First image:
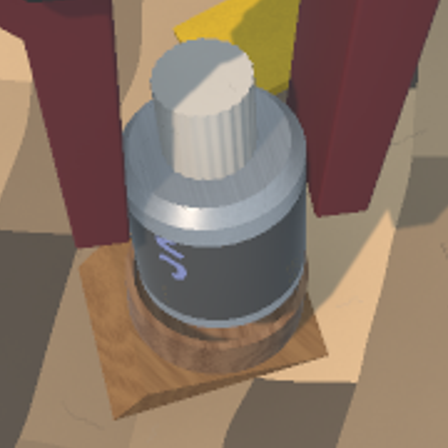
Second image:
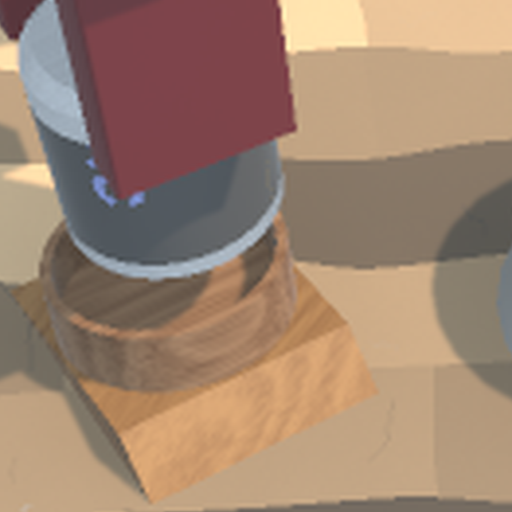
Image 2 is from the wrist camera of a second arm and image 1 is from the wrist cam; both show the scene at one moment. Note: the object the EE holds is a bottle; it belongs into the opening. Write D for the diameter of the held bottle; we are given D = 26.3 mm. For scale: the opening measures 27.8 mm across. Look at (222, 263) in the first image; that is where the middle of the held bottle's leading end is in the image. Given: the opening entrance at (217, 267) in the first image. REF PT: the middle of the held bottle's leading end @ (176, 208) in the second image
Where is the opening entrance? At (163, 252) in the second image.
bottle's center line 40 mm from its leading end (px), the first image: (202, 78)
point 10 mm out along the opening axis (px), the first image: (219, 232)
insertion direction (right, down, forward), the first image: [-0.01, 0.42, 0.91]
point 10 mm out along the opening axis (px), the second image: (148, 187)
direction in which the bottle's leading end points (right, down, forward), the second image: [0.13, 0.56, 0.82]
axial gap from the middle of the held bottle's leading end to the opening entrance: 0.005 m
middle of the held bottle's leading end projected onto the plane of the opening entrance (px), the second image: (184, 243)
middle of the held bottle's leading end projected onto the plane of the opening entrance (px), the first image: (220, 282)
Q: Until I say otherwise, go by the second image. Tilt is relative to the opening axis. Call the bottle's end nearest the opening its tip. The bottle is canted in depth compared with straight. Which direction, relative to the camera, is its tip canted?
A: Away from the camera
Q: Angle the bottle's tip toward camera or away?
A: toward
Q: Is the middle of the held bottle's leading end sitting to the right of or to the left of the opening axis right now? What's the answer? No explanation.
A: right
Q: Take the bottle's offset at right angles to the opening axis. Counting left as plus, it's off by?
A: -3 mm
